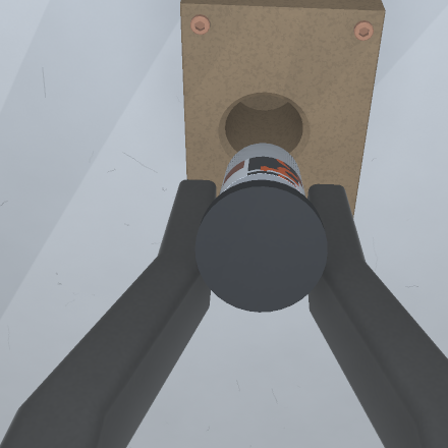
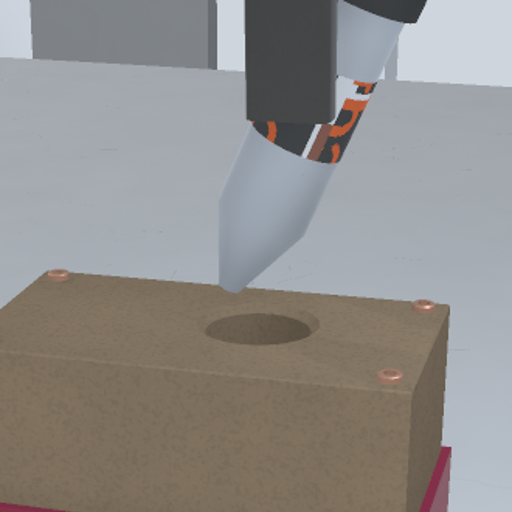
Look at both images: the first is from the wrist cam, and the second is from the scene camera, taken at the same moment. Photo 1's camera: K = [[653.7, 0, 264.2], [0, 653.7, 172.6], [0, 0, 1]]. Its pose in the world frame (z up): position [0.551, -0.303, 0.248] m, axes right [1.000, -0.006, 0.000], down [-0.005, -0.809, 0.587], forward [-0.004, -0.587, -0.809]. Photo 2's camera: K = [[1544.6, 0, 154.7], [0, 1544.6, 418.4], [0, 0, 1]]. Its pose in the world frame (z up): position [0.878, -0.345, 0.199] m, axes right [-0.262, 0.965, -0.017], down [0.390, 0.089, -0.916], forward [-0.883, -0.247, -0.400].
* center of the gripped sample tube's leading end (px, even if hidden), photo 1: [263, 166]
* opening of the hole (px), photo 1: [264, 132]
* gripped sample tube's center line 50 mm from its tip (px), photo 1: [262, 211]
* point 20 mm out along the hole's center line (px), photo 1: [264, 170]
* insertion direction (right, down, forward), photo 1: [0.00, -0.59, 0.81]
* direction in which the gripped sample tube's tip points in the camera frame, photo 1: [0.00, -0.22, 0.98]
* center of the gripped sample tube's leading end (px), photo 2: [229, 286]
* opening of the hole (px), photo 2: [258, 323]
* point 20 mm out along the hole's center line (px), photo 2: [258, 239]
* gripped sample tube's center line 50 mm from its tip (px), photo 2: [319, 88]
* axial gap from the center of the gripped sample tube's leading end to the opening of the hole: 8 mm
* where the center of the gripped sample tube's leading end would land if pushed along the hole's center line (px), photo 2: [228, 320]
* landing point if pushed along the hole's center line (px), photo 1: [263, 151]

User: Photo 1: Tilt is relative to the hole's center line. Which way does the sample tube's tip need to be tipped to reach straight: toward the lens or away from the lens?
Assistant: Toward the lens, by 23°.

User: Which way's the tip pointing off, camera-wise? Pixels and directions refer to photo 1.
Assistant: Away from the camera.

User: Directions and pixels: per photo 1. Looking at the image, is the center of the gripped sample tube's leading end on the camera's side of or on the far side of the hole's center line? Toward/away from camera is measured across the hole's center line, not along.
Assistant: far side

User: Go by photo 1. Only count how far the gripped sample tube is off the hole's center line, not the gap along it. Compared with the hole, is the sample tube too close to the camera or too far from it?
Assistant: Too far
